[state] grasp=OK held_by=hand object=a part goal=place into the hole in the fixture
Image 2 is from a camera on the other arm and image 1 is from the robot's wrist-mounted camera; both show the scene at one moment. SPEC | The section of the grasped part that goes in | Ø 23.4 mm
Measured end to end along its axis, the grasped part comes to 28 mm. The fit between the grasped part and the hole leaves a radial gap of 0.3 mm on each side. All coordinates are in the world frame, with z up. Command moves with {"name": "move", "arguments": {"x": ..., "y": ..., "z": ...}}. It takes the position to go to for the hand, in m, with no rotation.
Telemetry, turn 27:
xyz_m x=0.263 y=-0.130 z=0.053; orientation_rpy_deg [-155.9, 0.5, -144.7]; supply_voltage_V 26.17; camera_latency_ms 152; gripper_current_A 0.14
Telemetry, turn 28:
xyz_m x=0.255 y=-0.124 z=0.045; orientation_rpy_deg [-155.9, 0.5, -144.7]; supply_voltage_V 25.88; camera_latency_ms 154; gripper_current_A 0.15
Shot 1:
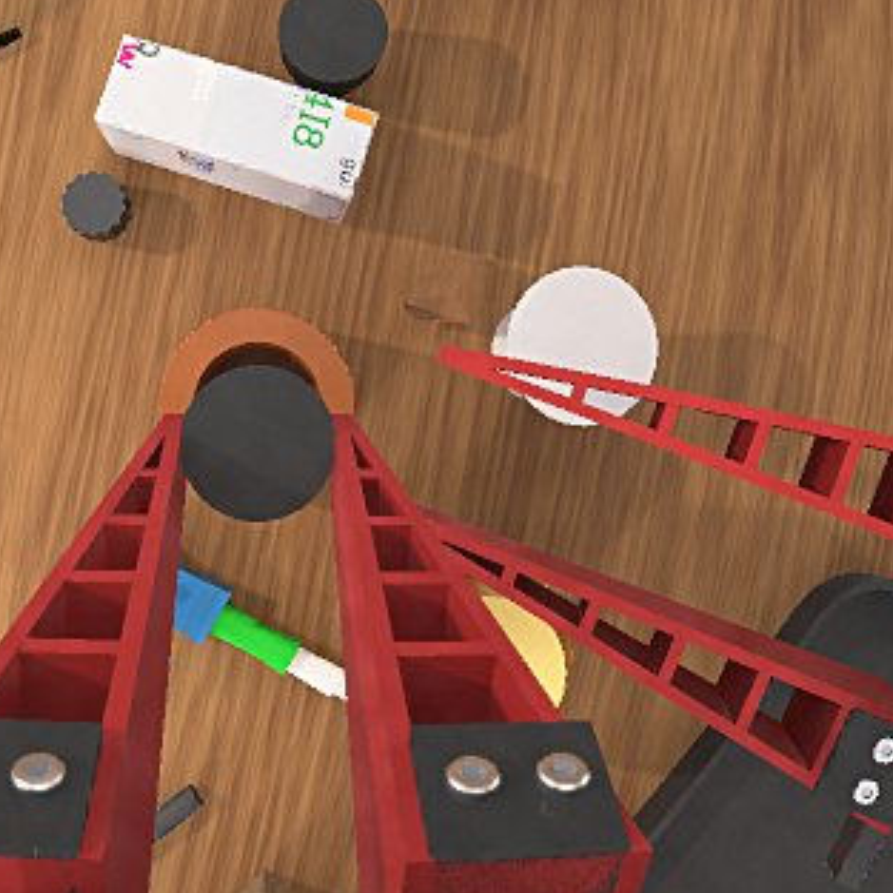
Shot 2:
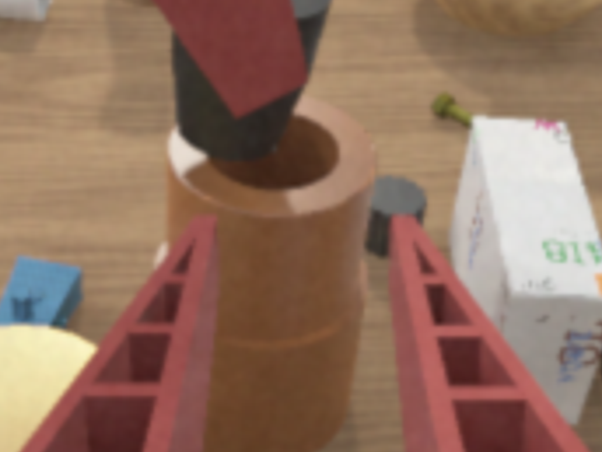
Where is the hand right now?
x=0.255 y=-0.124 z=0.045

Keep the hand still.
{"name": "move", "arguments": {"x": 0.255, "y": -0.124, "z": 0.045}}

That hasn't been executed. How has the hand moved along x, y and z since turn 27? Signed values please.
x=-0.008 y=0.006 z=-0.008

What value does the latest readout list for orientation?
[-155.9, 0.5, -144.7]
